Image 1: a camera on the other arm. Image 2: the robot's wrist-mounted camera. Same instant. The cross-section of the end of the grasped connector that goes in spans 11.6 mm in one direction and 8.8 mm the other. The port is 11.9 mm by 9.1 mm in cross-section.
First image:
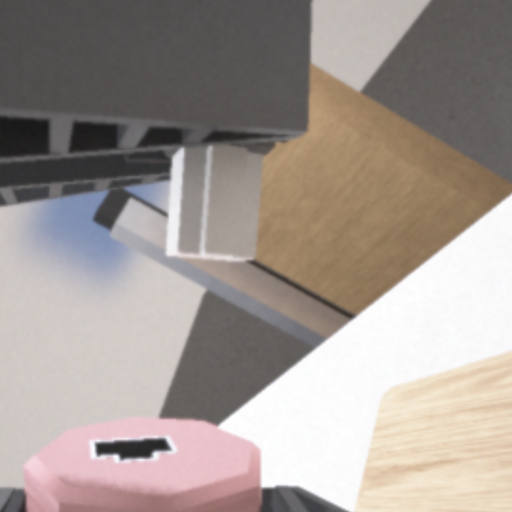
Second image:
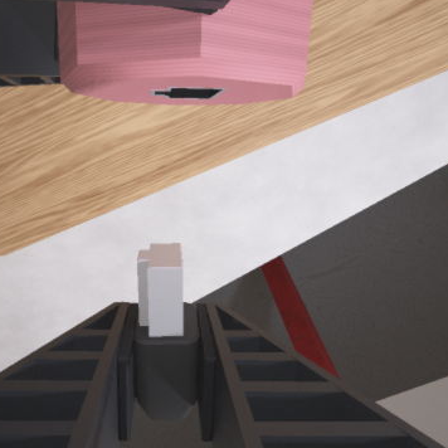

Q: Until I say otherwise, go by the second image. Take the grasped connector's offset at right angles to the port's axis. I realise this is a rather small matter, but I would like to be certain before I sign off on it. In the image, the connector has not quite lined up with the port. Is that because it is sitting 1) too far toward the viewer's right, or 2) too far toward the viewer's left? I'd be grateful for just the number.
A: 2
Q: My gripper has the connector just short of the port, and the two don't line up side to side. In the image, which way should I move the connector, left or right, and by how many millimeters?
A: Right, 4.1 mm
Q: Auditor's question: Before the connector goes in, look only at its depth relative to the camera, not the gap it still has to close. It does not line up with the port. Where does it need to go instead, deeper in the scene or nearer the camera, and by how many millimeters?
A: Nearer the camera, 11.4 mm
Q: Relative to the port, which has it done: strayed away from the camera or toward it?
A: away
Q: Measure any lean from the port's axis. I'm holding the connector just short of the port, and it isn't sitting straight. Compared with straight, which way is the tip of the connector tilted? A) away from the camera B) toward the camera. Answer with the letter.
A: B
